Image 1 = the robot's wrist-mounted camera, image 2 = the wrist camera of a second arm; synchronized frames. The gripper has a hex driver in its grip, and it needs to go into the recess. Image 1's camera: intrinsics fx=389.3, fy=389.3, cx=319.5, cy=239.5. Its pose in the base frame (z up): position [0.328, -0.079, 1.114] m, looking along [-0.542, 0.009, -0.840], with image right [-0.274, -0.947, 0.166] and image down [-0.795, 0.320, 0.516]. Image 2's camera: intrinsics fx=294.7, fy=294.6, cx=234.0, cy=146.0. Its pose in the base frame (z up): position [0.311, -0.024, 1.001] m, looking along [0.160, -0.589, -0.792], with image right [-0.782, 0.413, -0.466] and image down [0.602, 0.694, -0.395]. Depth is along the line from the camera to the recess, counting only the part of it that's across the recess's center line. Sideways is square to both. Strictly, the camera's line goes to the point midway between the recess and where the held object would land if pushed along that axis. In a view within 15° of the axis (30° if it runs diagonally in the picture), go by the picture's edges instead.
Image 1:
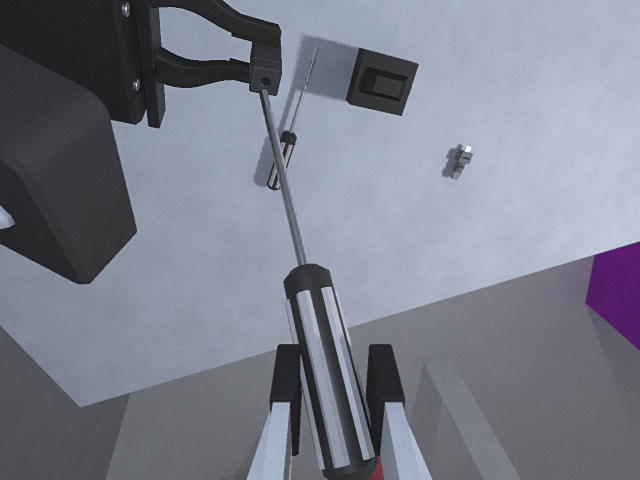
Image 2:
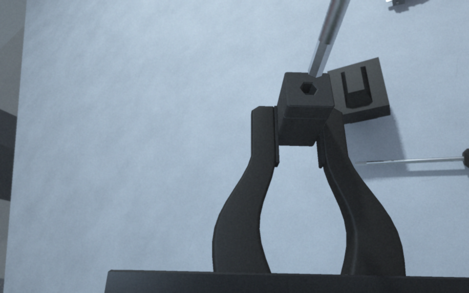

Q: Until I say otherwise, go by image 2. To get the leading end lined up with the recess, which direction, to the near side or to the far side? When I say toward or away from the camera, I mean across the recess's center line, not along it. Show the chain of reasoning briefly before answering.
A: Image 2: leading end at (314, 73), recess at (309, 88)
Image 1: leading end at (263, 92), recess at (265, 82)
Let g be the gap along the axis, d the offset away from image 2's camera, and s the offset to the right in image 2
s ≈ -0.1 mm
In image 2 it looks 4.0 mm out along the axis: 0.66 g + 0.75 d = 4.0
In image 1 it looks -1.0 mm across the axis (right is positive): 0.86 d - 0.51 s = -1.0
Solving: g = 7.4 mm, d = -1.2 mm
Answer: Far side
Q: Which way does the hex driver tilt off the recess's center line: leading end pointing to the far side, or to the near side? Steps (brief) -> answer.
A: Leading end at (314, 73)
10 mm back along its center line: (326, 39)
If it were straight, that would be at (325, 44)
The difference has a component of 5.5 px to the far side
At about 2.95 px/mm, that's 5.5 / 2.95 = 1.9 mm
Its rear end leans asin(1.9 / 10) = 11° that way, so its leading end points to the near side
Answer: Near side
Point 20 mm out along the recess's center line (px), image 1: (265, 114)
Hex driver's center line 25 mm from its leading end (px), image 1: (273, 137)
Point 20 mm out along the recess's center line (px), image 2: (330, 32)
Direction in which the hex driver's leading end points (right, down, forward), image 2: [-0.07, 0.62, 0.78]
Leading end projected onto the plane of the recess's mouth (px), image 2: (307, 91)
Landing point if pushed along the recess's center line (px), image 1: (263, 80)
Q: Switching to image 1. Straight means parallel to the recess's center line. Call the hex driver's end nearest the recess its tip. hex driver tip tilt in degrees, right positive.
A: -10
